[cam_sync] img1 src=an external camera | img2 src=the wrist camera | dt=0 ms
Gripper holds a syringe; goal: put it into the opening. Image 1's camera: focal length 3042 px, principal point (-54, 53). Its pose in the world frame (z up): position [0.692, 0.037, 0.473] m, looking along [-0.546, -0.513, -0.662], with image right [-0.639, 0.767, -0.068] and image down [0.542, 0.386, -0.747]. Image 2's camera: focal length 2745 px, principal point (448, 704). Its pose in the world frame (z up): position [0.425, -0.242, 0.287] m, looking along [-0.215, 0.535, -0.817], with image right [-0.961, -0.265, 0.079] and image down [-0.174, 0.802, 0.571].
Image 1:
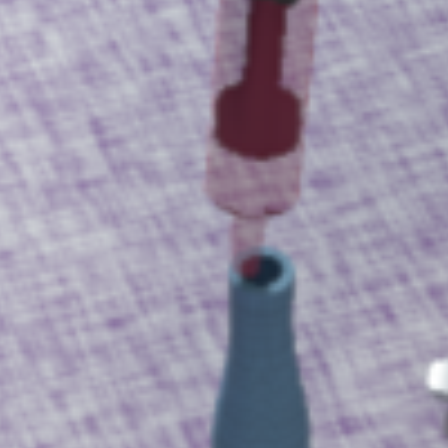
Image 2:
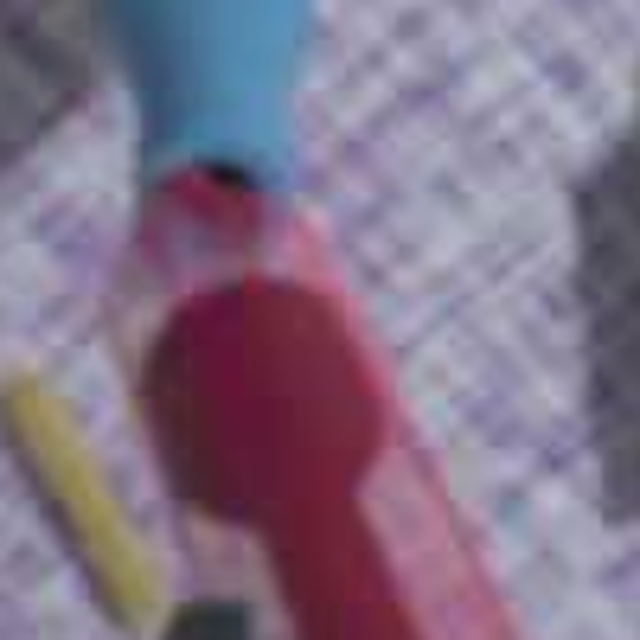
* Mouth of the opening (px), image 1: (261, 270)
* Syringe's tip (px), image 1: (244, 267)
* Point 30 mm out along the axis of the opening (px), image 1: (261, 136)
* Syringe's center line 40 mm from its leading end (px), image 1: (263, 61)
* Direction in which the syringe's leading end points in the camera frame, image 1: [-0.02, 0.84, 0.54]
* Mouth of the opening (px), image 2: (214, 208)
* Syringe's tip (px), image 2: (178, 195)
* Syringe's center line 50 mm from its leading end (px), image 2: (341, 596)
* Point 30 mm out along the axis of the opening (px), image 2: (219, 423)
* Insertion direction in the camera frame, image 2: [-0.08, -0.57, 0.82]
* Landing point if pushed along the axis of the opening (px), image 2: (178, 182)
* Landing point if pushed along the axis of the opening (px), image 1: (244, 276)
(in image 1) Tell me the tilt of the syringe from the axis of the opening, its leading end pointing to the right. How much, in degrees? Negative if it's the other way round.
-4
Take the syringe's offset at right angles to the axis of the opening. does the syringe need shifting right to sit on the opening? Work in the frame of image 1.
yes
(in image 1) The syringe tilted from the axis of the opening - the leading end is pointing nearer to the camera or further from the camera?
Nearer
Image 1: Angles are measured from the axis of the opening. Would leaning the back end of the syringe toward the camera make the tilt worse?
No
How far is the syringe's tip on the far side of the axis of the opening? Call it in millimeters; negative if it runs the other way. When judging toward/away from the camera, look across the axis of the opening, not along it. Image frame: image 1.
-1.5
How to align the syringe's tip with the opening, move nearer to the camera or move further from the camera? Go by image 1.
Further
